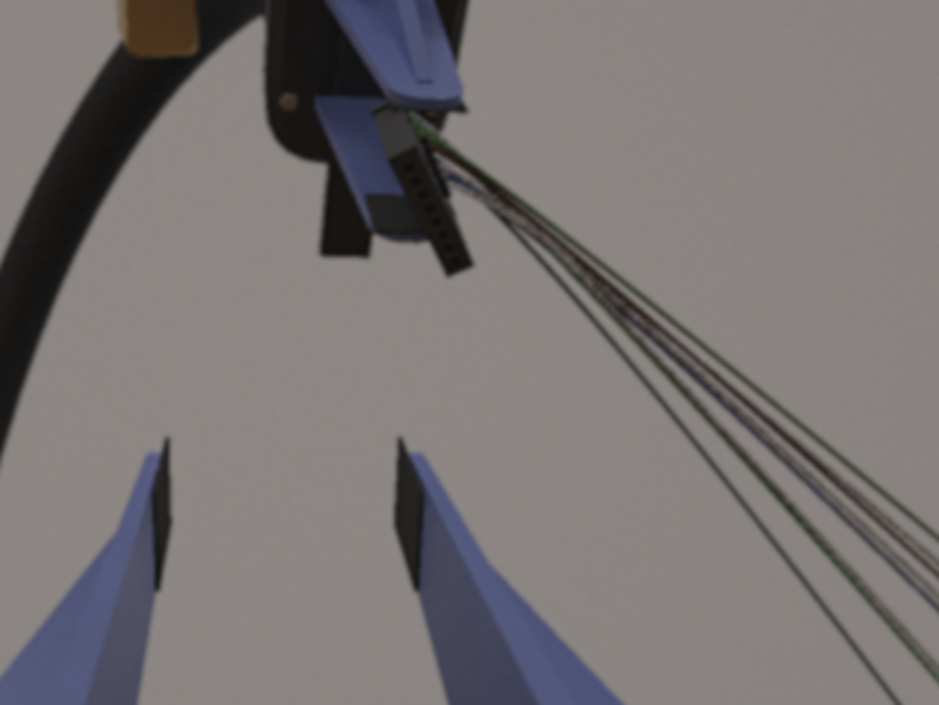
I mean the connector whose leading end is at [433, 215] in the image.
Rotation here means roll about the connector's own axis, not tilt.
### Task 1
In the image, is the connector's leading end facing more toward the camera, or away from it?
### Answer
Toward
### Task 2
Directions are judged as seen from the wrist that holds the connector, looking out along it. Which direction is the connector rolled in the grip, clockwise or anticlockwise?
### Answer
Clockwise
